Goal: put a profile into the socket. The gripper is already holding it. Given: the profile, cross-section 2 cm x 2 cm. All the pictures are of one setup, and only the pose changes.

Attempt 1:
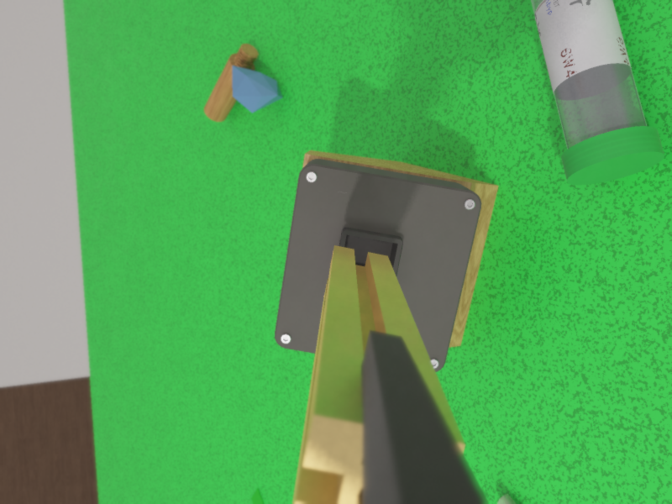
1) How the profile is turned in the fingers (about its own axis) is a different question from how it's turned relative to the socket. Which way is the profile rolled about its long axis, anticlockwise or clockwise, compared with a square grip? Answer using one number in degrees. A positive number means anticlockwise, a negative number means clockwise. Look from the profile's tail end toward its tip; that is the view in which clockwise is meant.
0

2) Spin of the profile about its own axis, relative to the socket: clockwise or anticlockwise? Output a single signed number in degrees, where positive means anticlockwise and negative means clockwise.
-2

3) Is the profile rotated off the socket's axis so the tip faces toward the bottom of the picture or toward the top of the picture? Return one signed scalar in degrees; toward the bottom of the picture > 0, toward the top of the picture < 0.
3

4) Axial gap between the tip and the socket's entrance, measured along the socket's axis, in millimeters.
Can't tell exactly from nearly end-on: probably 26 to 50 mm. A side view would help.

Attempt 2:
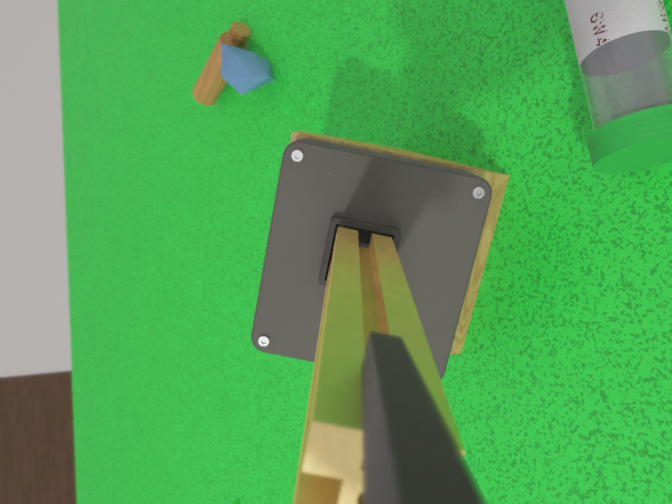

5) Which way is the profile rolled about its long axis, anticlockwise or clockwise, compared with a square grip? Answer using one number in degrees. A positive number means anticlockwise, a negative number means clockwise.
0

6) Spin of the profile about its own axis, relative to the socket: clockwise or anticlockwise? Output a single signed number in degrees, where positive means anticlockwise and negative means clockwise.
0

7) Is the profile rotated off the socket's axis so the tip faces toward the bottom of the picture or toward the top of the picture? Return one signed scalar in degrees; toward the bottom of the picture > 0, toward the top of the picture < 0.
0

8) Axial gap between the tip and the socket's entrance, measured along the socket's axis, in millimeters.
Can't tell exactly from nearly end-on: probably 0 to 18 mm. A side view would help.

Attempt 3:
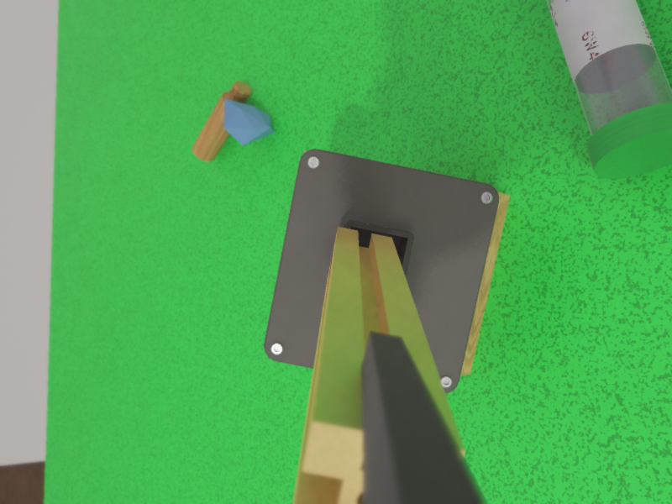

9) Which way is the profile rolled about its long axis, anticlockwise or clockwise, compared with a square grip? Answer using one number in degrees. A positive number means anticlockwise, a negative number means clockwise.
0

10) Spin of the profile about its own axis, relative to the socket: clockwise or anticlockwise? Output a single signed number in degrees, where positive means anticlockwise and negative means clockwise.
0

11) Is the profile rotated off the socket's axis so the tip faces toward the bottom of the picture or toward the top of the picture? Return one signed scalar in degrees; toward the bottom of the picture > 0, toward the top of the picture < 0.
-9

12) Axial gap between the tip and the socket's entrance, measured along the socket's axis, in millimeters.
Can't tell exactly from nearly end-on: probably 1 to 23 mm. A side view would help.

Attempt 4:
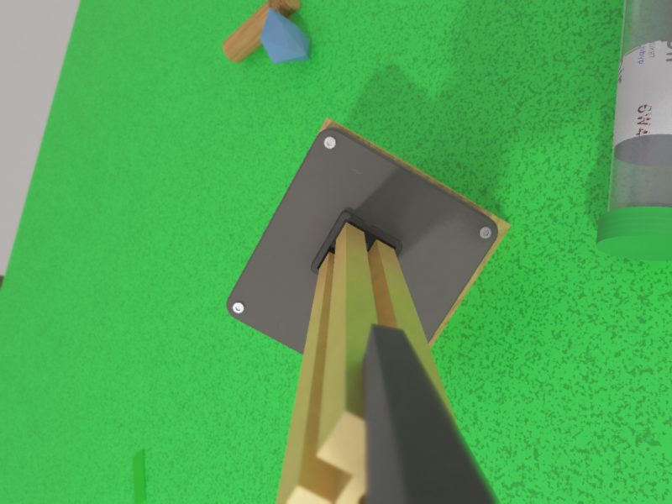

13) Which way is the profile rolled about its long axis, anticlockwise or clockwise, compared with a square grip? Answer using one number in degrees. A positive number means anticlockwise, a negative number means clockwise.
-18

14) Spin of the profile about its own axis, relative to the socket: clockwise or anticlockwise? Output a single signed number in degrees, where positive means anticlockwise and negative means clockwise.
0

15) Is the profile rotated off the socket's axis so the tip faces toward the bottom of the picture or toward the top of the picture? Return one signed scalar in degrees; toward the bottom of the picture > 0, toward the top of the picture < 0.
0

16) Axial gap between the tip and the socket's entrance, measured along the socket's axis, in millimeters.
Can't tell exactly from nearly end-on: probably 0 to 22 mm. A side view would help.
